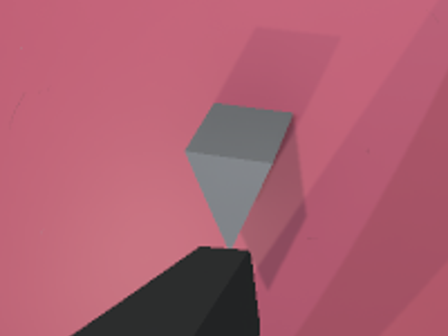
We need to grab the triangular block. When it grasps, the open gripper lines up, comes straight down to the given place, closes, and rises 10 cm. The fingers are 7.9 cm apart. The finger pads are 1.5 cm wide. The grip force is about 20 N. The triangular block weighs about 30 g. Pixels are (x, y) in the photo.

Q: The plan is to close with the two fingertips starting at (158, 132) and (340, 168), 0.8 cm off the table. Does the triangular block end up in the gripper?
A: Yes.
